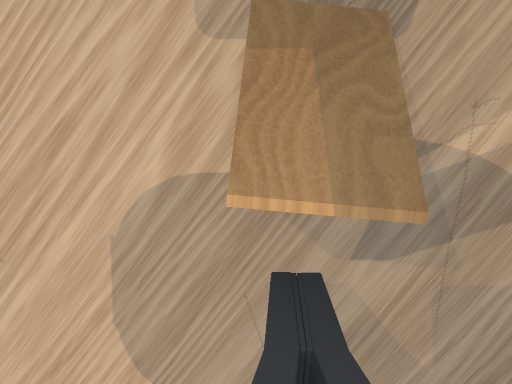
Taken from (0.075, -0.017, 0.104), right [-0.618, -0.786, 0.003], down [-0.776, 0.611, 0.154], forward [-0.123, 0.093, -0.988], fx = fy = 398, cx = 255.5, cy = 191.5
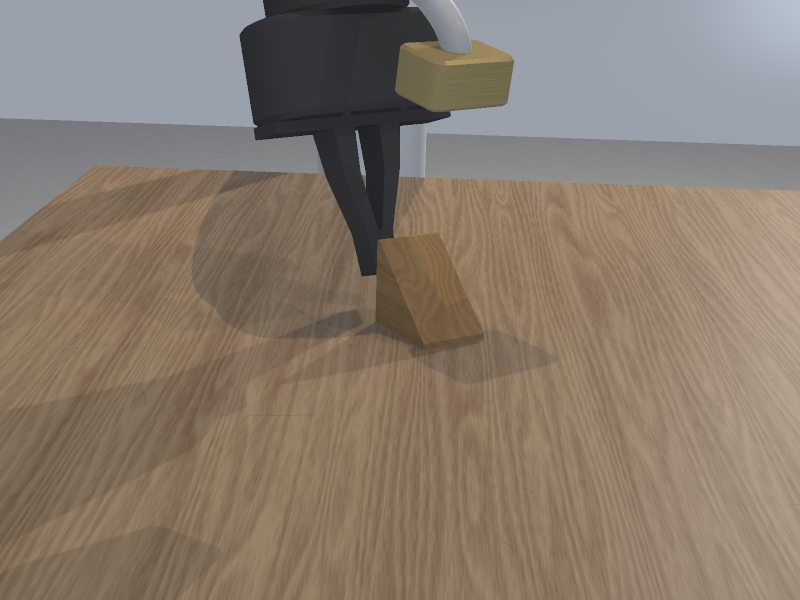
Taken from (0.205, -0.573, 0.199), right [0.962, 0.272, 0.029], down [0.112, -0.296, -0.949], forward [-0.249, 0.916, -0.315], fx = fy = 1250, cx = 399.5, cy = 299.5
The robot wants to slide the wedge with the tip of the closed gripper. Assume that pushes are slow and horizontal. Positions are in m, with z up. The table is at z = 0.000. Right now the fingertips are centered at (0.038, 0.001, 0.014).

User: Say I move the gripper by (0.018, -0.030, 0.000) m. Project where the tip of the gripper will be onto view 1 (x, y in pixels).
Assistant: (352, 158)

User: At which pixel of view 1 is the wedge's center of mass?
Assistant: (313, 122)

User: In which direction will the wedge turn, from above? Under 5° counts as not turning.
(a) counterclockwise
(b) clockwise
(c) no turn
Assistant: a

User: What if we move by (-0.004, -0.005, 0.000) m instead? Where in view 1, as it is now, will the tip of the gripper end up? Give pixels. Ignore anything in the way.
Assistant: (321, 298)
